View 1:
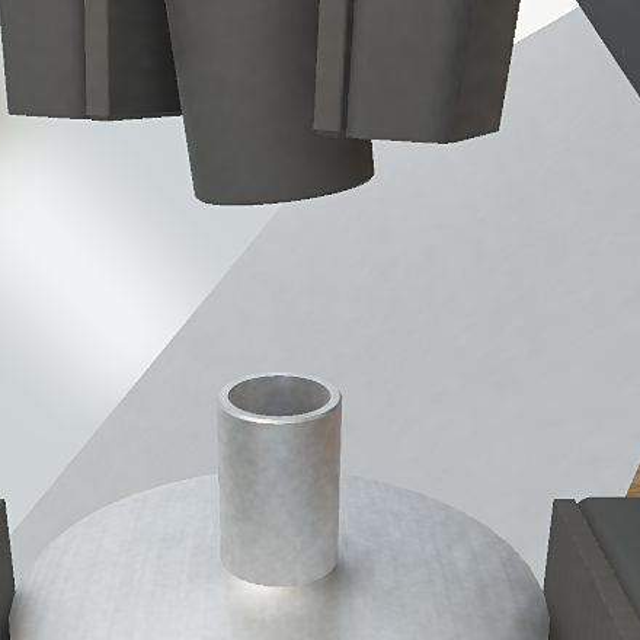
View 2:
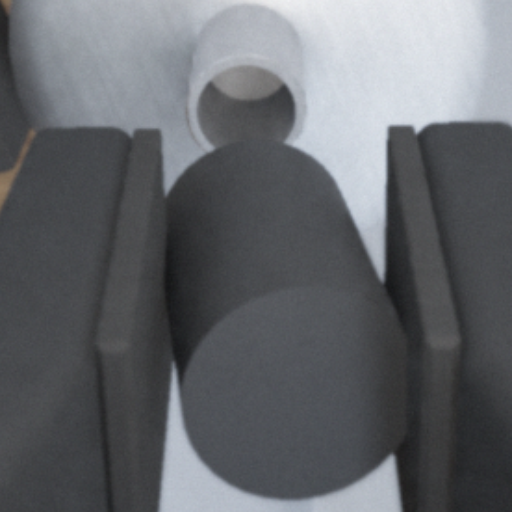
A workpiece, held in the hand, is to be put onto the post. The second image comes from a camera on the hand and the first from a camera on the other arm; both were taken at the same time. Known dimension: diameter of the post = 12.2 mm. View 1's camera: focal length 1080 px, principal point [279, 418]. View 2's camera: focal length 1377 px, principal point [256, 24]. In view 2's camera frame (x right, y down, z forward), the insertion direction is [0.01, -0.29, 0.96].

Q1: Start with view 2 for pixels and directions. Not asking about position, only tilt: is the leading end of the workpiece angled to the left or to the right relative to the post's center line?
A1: Left
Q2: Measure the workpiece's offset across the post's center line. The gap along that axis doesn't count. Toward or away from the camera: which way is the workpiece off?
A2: Away from the camera
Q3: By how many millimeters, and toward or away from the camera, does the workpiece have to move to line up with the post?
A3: 3 mm toward the camera.
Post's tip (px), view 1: [279, 395]
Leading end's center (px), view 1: [284, 186]
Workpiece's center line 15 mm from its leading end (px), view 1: [263, 13]
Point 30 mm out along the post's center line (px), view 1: [279, 71]
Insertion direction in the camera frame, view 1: [0.00, 0.91, 0.42]
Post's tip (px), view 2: [246, 112]
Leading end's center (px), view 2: [252, 227]
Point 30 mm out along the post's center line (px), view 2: [241, 247]
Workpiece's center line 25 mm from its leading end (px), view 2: [296, 382]
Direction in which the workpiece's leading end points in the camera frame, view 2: [-0.13, -0.29, 0.95]
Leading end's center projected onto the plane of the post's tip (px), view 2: [254, 143]
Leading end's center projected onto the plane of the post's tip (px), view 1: [284, 381]
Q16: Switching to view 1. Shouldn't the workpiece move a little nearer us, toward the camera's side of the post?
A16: Yes
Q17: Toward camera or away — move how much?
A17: 3 mm toward the camera.
